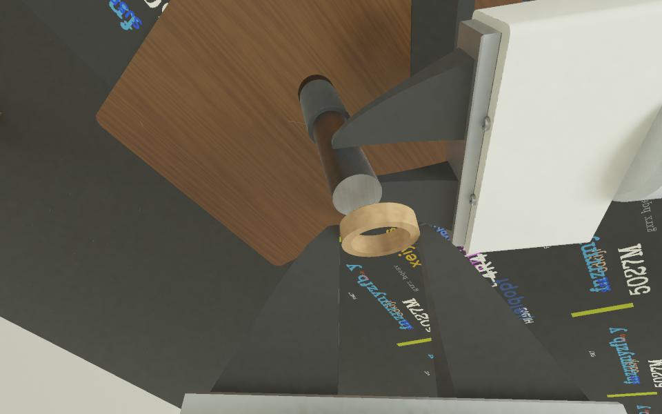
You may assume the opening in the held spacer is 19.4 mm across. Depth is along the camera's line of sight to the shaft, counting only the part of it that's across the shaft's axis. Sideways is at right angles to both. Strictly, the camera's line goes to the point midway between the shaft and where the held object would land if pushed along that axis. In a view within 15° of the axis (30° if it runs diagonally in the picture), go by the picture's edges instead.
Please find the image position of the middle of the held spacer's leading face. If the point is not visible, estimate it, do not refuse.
[376, 222]
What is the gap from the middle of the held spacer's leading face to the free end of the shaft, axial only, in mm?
14
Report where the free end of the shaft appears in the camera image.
[357, 196]
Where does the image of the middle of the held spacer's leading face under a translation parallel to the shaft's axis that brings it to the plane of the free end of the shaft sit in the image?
[366, 197]
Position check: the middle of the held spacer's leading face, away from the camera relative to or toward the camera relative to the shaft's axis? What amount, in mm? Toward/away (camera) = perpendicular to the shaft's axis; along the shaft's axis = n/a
2 mm away
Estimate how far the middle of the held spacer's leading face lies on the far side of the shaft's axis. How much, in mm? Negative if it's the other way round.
2
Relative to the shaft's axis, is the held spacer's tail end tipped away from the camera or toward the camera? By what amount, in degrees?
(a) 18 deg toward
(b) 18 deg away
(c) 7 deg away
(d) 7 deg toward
b
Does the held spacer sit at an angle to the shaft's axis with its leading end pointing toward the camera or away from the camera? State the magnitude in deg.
18 deg toward
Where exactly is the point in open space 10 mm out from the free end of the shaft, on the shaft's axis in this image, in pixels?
[364, 212]
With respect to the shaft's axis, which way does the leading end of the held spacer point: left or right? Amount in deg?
11 deg right
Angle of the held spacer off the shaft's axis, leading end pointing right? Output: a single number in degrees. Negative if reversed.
11
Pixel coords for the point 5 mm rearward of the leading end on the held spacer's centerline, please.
[379, 235]
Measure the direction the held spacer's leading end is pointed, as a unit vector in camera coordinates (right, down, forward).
[-0.09, -0.85, 0.52]
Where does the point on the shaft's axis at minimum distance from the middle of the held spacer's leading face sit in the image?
[367, 221]
